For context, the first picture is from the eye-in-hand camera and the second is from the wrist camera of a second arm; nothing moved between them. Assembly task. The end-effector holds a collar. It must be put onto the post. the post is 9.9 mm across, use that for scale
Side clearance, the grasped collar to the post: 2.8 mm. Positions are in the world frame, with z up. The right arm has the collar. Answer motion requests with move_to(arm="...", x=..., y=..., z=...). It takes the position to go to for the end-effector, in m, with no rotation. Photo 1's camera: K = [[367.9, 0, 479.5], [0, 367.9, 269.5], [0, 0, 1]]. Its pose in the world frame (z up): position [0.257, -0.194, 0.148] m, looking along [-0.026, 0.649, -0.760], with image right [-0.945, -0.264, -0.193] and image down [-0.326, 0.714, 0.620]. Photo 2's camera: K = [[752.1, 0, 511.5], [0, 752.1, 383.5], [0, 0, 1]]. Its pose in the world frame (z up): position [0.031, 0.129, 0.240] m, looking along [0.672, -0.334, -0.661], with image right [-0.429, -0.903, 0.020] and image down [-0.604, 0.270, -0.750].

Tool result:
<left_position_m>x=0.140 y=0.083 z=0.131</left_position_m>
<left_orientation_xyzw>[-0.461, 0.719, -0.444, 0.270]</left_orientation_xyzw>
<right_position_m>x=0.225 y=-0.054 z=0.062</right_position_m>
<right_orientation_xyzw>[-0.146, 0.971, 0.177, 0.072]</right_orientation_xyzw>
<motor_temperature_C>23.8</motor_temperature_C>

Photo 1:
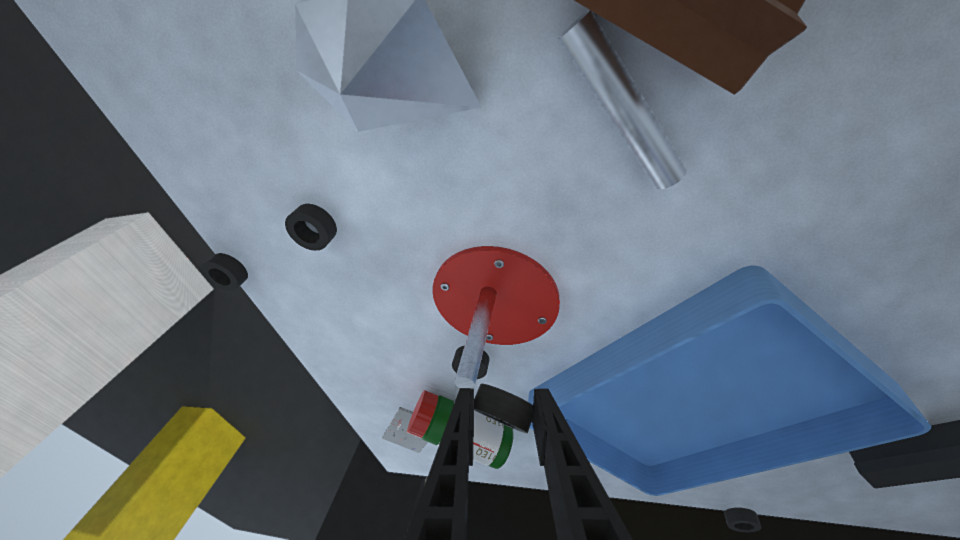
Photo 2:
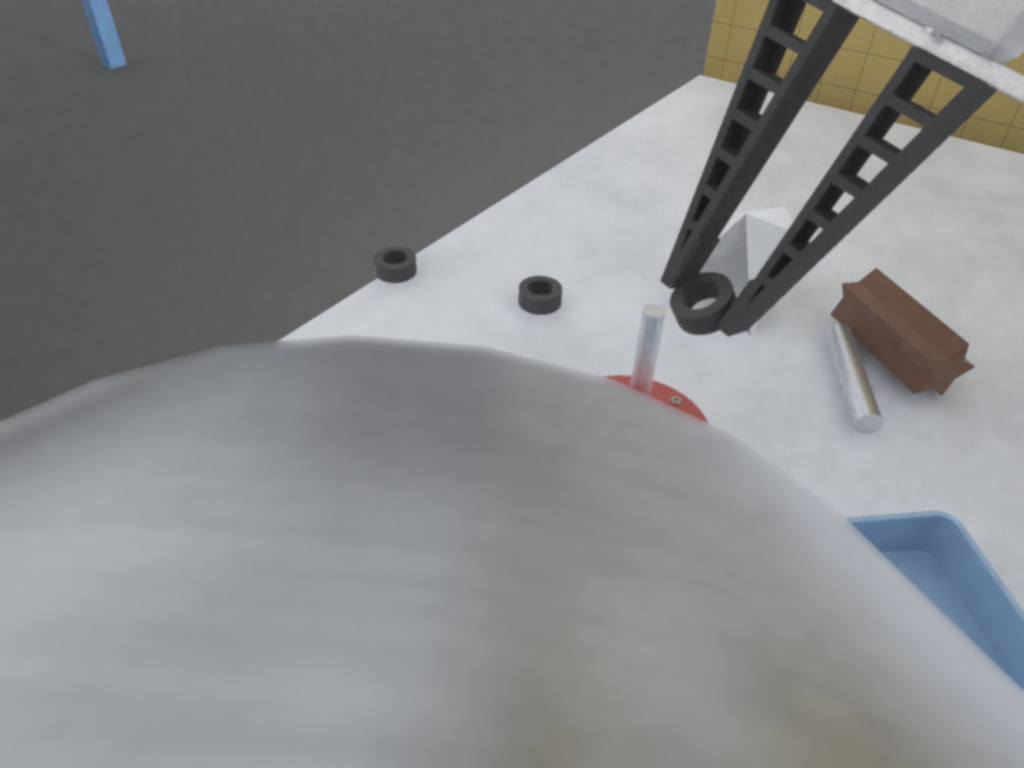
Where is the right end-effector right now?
x=0.225 y=-0.054 z=0.062

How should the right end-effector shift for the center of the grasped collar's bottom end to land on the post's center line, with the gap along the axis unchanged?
move_to(arm="right", x=0.243, y=-0.041, z=0.062)

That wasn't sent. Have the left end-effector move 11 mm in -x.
move_to(arm="left", x=0.129, y=0.083, z=0.131)
